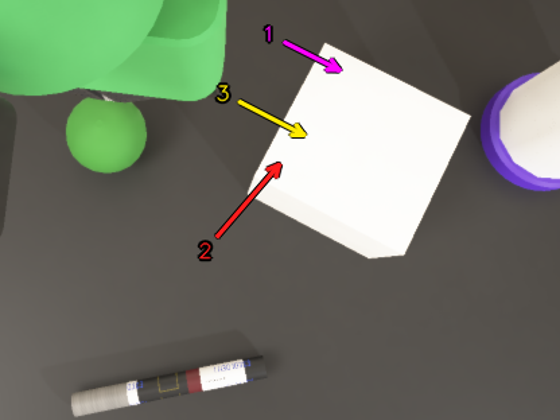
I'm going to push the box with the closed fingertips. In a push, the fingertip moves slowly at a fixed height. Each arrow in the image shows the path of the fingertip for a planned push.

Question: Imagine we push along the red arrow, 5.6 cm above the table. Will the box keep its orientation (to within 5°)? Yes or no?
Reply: No
